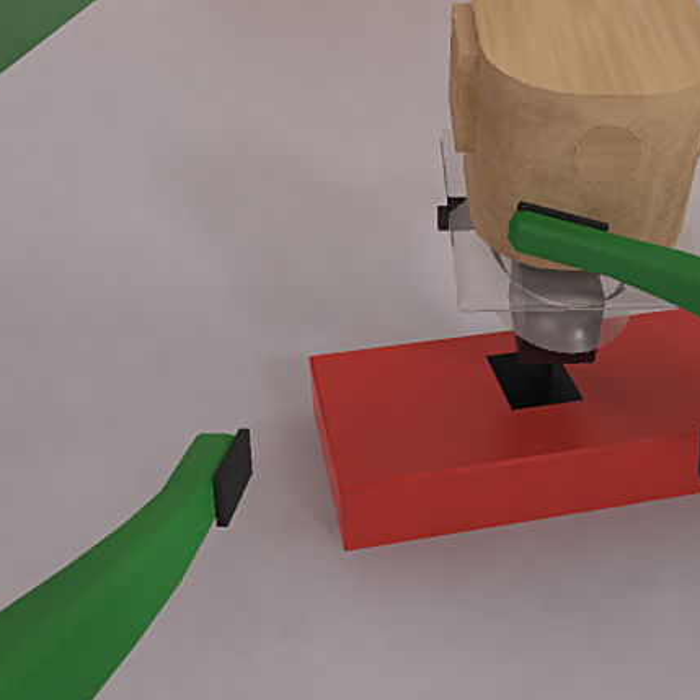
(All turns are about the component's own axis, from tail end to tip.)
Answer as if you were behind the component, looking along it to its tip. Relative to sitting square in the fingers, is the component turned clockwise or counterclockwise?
counterclockwise

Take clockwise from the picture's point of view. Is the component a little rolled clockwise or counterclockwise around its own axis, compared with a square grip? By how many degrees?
counterclockwise, 26°

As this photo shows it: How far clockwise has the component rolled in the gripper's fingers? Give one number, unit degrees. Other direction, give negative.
-26
